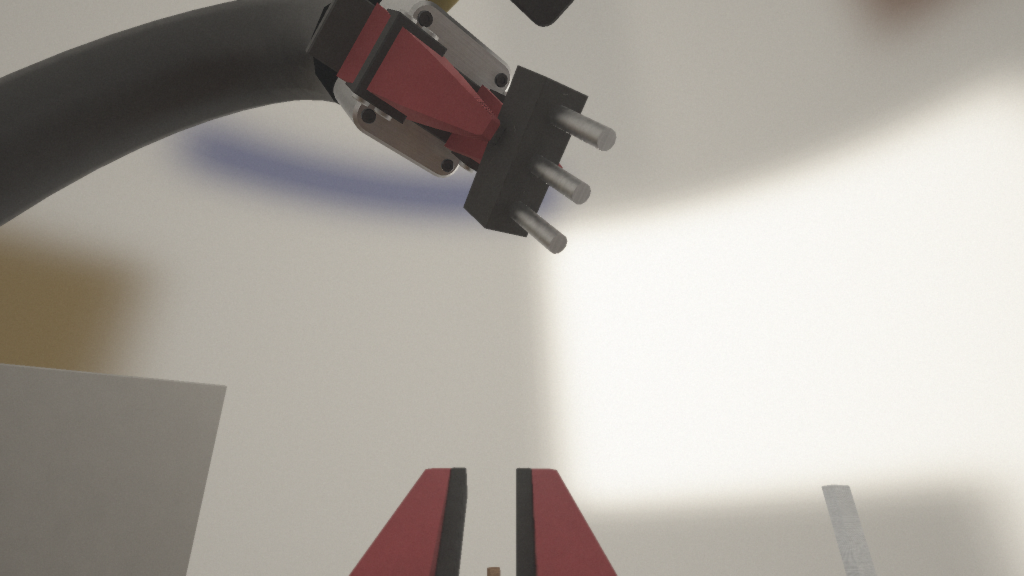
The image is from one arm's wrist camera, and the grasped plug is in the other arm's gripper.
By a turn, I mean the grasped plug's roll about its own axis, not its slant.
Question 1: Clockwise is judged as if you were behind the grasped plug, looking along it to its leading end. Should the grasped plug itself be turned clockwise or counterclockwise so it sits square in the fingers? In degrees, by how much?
14° counterclockwise
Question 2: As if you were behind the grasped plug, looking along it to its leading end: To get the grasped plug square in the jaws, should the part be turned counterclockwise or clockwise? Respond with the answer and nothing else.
Counterclockwise
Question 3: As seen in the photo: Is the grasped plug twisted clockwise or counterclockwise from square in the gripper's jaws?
Counterclockwise
